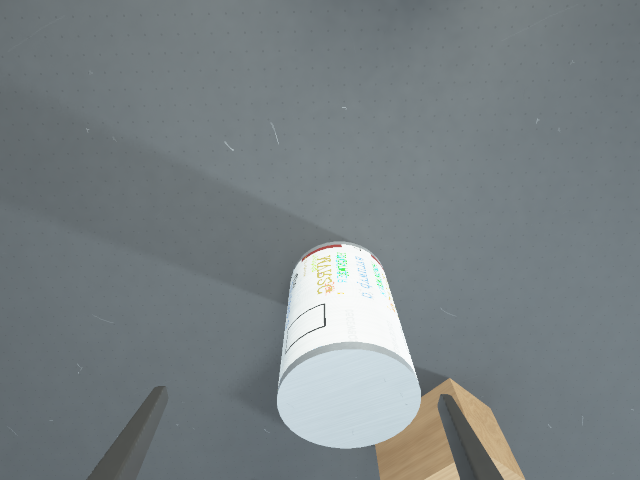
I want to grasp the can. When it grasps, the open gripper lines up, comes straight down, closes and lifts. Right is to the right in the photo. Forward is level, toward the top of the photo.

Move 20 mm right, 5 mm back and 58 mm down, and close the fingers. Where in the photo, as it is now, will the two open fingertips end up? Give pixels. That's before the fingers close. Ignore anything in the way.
(247, 307) and (441, 313)

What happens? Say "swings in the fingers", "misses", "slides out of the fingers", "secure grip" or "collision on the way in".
slides out of the fingers

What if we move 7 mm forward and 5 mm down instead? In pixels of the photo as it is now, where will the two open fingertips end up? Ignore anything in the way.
(168, 369) and (437, 377)

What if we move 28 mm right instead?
(240, 392) and (510, 399)

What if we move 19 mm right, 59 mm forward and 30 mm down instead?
(218, 218) and (487, 229)

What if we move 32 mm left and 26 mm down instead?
(115, 344) and (350, 351)
